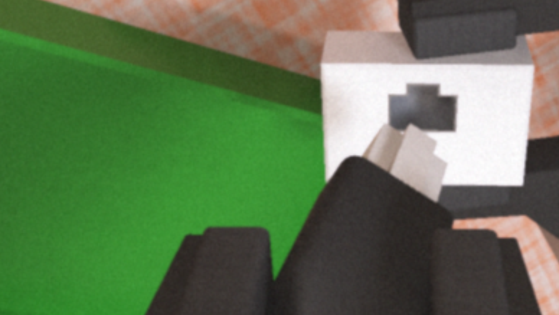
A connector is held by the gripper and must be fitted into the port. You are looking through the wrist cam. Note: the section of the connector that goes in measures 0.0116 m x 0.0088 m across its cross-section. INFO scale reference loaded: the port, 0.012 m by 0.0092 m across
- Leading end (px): [405, 156]
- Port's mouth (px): [422, 113]
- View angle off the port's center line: 27.4°
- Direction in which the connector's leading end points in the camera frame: [0.21, -0.54, 0.82]
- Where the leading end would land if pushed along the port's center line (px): [405, 78]
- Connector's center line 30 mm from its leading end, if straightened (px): [405, 277]
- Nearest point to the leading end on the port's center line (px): [425, 195]
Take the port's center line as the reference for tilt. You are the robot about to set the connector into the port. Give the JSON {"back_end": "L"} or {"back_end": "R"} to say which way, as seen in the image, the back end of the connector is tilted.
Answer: {"back_end": "L"}
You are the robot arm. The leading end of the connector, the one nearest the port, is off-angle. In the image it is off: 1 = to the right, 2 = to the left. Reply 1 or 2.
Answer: 1
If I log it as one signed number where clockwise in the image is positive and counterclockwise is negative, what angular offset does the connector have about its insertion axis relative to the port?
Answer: 30.6°
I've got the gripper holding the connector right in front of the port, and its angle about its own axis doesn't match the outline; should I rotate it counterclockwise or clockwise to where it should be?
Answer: Rotate it 30.6° counterclockwise.
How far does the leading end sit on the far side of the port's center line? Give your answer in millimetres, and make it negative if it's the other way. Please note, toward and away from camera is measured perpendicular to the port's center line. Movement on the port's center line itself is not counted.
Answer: -7.1
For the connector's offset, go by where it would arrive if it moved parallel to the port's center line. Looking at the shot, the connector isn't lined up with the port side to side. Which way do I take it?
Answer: Right
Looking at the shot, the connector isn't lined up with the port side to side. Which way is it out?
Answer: Left
